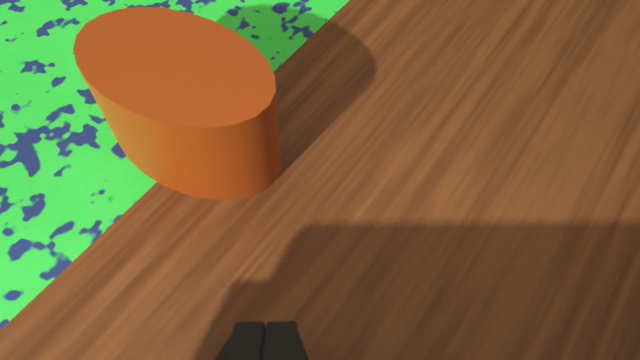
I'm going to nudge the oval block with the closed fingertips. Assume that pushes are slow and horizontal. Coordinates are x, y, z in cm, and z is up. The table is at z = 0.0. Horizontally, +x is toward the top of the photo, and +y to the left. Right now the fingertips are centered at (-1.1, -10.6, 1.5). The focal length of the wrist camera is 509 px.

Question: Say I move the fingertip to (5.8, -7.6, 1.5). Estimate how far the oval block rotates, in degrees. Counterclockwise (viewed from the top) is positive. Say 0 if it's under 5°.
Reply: 0

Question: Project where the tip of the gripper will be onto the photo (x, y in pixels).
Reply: (183, 118)

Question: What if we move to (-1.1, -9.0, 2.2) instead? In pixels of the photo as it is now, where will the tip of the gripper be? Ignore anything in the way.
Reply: (197, 327)

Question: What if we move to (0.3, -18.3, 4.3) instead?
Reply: (608, 240)
